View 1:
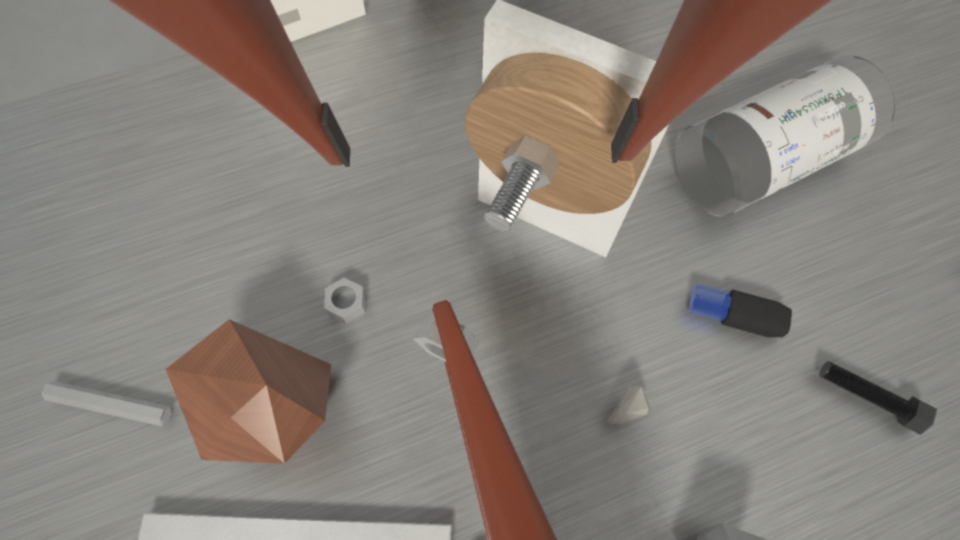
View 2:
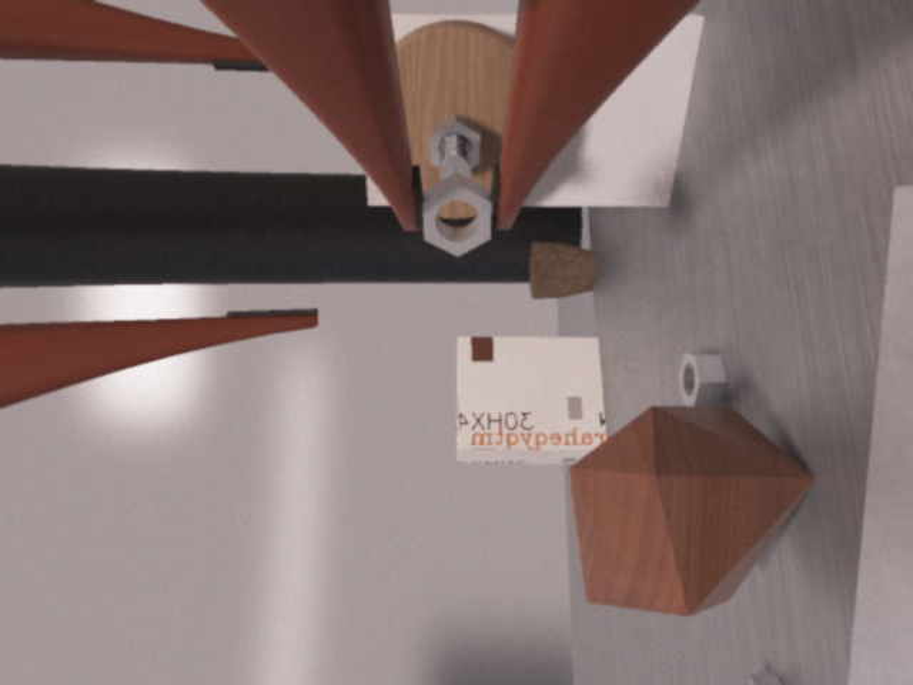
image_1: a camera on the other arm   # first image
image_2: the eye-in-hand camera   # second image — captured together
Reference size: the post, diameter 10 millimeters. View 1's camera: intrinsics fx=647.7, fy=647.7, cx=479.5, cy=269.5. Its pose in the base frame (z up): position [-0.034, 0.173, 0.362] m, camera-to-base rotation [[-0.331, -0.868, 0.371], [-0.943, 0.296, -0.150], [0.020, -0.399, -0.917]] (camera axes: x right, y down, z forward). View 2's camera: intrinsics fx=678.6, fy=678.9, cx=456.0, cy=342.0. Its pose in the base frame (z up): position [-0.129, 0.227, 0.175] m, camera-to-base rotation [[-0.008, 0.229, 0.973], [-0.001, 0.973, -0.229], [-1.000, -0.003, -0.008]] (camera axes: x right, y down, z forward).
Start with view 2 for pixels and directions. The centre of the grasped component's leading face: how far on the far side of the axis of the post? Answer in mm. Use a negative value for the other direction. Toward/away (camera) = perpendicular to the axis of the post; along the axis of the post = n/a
-3.8

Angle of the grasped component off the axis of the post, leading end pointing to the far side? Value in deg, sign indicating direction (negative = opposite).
0.0

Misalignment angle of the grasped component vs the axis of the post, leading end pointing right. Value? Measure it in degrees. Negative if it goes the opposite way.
0.0
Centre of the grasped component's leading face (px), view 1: [452, 328]
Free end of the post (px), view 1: [497, 222]
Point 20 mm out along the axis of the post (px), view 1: [469, 272]
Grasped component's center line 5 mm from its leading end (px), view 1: [445, 342]
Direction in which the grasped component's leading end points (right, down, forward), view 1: [0.45, -0.82, 0.36]
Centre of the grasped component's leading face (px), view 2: [457, 208]
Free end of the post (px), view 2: [455, 171]
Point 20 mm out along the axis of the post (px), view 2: [455, 195]
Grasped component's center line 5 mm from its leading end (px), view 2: [457, 215]
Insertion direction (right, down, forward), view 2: [0.00, -0.54, 0.84]
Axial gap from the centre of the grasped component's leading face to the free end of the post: 38.6 mm
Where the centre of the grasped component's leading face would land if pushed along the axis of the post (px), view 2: [456, 158]
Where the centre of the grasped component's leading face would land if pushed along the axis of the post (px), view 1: [507, 227]
